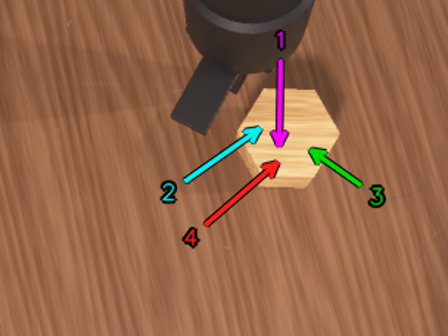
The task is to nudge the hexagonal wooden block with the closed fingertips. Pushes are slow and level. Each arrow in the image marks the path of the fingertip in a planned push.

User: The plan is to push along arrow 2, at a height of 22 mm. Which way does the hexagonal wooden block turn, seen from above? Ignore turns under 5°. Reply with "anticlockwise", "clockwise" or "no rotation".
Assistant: clockwise

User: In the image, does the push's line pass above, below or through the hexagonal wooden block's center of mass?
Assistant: Above it

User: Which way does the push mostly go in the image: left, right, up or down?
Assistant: right
